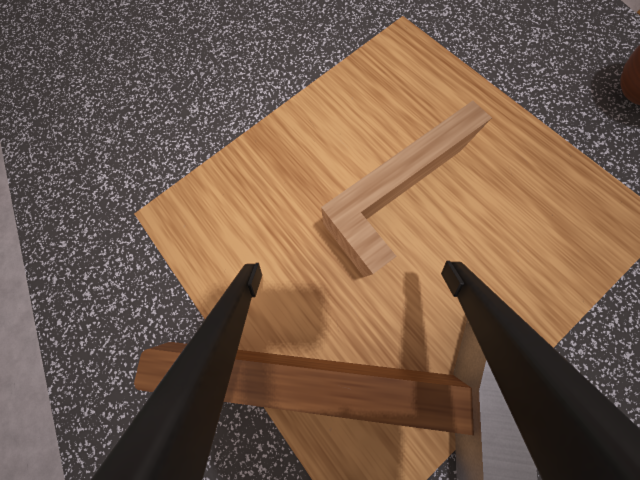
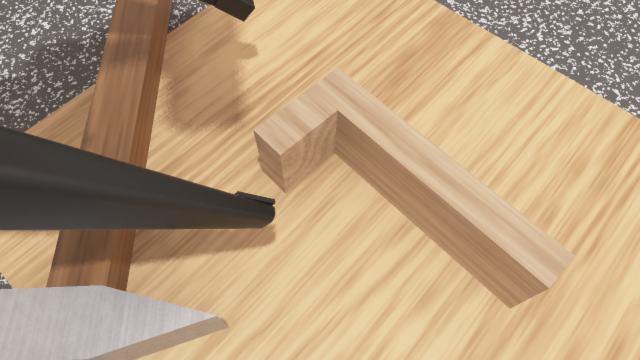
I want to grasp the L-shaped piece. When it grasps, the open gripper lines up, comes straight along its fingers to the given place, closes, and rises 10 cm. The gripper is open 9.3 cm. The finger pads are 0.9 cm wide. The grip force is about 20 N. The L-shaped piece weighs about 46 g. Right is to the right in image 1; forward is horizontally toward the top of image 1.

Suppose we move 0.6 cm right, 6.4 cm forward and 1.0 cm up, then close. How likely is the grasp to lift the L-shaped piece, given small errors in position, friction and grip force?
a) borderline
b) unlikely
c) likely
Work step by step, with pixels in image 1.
Open fingertips: (272, 148) and (448, 142)
Their height above the table: 4.7 cm
Way in: clear.
Between the pads: nothing. They close 1.3 cm to the side of it.
Answer: b

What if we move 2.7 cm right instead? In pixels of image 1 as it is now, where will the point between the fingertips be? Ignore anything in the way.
(403, 267)

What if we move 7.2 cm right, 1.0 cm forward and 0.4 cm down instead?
(487, 248)

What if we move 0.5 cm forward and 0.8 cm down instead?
(348, 259)

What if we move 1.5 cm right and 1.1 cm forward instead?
(378, 246)

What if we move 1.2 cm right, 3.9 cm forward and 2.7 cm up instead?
(381, 171)

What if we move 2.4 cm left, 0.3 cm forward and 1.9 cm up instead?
(298, 257)
